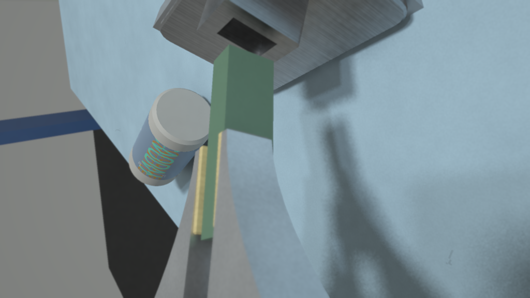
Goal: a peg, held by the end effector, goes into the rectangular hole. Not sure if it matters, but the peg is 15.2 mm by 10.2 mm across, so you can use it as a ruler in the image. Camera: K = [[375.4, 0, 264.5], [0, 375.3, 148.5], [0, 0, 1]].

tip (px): (243, 61)
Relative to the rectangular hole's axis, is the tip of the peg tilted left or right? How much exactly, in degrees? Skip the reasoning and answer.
left, 11°
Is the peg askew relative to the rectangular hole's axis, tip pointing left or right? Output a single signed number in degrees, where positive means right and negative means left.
-11
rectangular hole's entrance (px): (246, 38)
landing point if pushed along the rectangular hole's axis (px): (249, 40)
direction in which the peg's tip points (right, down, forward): [0.01, -0.94, 0.35]
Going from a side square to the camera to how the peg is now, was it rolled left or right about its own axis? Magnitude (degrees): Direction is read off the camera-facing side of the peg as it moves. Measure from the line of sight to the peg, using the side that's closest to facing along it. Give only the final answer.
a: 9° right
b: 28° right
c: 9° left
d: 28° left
b
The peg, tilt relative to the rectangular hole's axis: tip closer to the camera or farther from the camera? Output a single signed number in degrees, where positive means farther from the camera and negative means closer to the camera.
3
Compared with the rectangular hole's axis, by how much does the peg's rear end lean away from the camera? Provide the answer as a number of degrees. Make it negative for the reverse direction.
-3
